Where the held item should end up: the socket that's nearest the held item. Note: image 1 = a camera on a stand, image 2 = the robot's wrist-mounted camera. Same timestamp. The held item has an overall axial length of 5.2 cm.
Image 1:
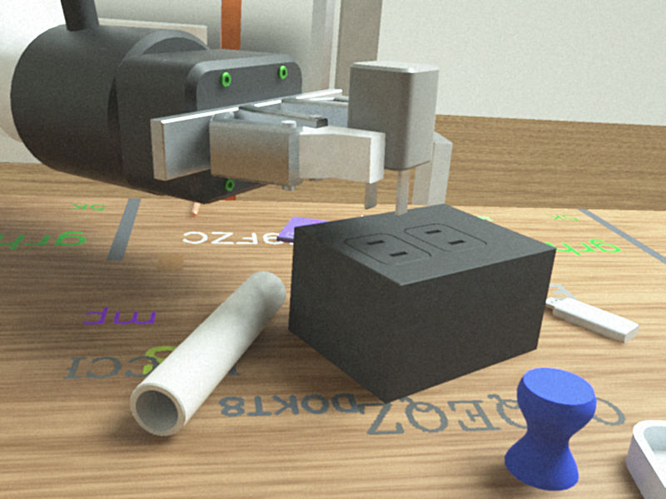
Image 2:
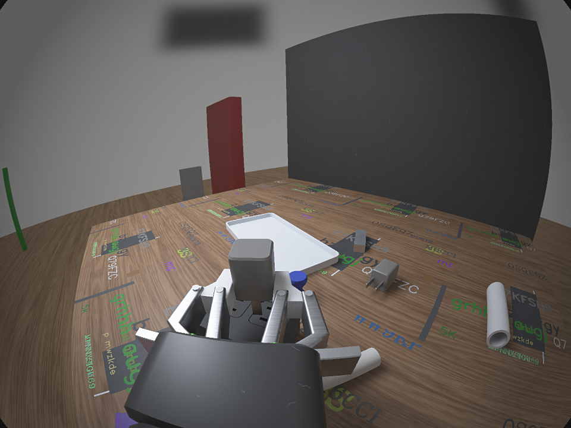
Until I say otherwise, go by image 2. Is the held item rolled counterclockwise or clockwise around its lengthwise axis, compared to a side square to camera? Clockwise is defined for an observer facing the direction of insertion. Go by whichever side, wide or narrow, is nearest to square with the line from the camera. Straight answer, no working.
clockwise

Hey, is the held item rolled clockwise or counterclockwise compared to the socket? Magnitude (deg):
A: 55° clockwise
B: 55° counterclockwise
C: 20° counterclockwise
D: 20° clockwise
C

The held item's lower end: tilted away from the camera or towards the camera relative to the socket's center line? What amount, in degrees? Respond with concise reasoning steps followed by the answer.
Lower end at (258, 308)
50 mm back along its center line: (251, 249)
If it were straight, that would be at (251, 248)
The difference has a component of 1.5 px towards the camera
At about 0.8 px/mm, that's 1.5 / 0.8 = 1.9 mm
Its upper end leans asin(1.9 / 50) = 2° that way, so its lower end points away from the camera
Answer: 2° away

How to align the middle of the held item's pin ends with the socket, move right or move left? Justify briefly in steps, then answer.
Lower end at (258, 308), socket at (267, 314)
Gap along the axis ≈ 11.5 mm
Pushed straight in, it lands at (260, 318)
Its miss has a component of 8.0 px left
Scale that way ≈ 1.32 px/mm
Offset = 8.0 / 1.32 = 6.1 mm
Answer: right

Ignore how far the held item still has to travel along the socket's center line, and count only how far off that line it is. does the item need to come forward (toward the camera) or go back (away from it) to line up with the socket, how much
back, 4.0 mm

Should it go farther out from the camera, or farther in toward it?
Farther out from the camera, 4.0 mm.
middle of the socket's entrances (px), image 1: (387, 248)
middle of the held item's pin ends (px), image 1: (385, 211)
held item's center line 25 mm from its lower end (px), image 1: (390, 142)
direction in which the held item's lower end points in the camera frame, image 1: [-0.04, 0.94, 0.32]
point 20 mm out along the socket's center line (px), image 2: (265, 295)
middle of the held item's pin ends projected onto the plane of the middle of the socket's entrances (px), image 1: (382, 241)

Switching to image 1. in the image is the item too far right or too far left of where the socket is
too far left
